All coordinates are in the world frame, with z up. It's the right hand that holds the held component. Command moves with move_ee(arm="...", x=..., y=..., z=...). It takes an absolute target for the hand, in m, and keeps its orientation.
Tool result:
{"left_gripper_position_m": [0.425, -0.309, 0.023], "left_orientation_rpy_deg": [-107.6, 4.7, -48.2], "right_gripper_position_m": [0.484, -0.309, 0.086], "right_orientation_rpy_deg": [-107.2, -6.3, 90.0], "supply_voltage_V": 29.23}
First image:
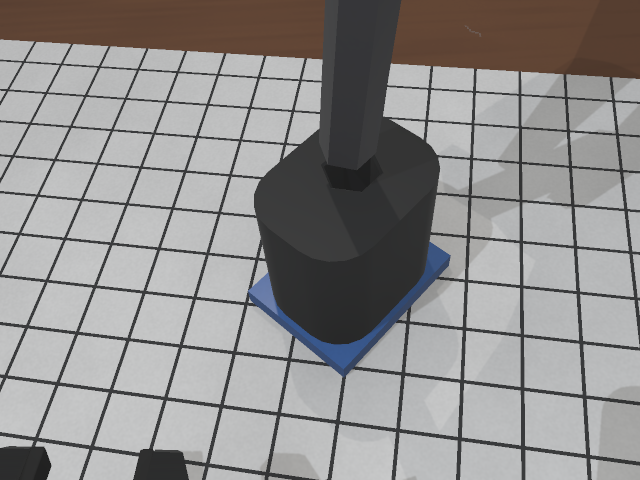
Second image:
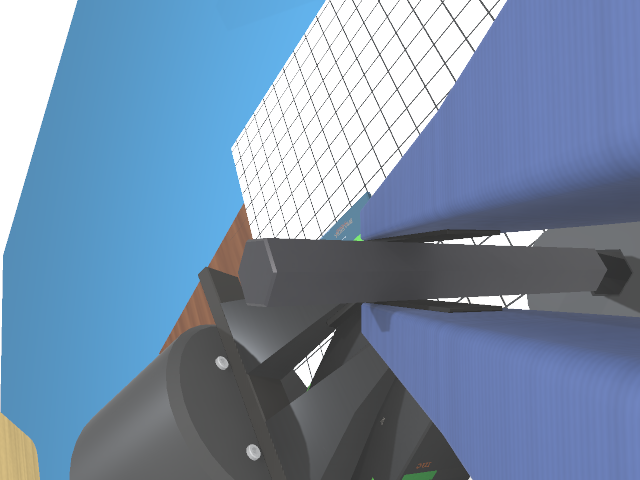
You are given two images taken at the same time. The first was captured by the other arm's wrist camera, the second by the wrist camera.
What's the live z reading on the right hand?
0.086

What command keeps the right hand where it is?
move_ee(arm="right", x=0.484, y=-0.309, z=0.086)

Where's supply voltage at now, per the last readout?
29.23 V
